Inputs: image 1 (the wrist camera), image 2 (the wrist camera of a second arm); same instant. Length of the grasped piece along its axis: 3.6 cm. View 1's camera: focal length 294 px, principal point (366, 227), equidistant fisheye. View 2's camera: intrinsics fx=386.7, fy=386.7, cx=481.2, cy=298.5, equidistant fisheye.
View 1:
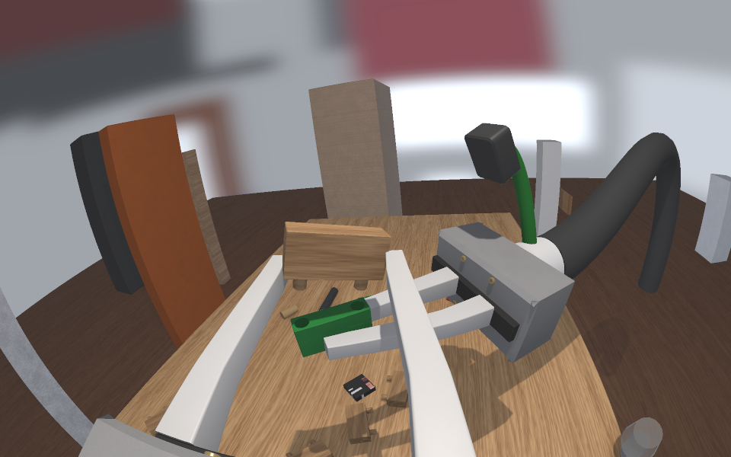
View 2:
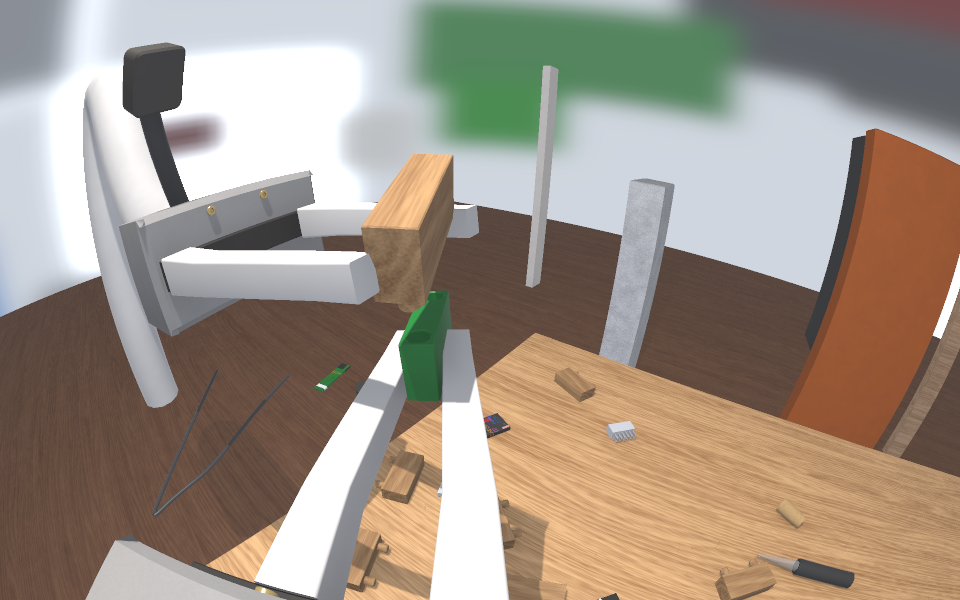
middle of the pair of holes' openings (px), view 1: (329, 313)
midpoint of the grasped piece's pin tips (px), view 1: (330, 288)
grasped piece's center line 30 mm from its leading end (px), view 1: (336, 238)
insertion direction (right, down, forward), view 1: [0.09, 0.89, 0.44]
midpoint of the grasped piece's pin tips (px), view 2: (421, 273)
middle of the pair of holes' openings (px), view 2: (426, 313)
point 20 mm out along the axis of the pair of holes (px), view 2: (421, 265)
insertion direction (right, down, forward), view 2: [0.04, 0.92, 0.40]
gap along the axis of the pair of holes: 18.3 mm
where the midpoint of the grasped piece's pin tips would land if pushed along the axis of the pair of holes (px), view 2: (426, 318)
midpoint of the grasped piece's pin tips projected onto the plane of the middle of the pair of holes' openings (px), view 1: (335, 311)
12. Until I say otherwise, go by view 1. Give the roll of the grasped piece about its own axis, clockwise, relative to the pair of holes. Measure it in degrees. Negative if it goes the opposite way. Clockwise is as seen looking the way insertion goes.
4
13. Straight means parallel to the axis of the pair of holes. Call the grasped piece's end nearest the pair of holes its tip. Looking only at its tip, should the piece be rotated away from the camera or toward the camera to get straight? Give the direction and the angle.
Away from the camera, 7°
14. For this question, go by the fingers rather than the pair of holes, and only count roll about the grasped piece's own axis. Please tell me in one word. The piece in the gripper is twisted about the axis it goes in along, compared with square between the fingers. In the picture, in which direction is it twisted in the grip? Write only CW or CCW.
CCW
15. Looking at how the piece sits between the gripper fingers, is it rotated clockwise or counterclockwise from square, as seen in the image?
Counterclockwise
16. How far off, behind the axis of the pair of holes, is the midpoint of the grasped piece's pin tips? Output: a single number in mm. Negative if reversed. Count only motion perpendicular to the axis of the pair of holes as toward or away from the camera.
1.1
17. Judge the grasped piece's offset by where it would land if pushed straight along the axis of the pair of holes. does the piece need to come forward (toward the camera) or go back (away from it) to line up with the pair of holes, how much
forward, 1.1 mm
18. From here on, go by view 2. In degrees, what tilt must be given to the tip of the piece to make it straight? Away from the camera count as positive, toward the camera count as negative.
-18°
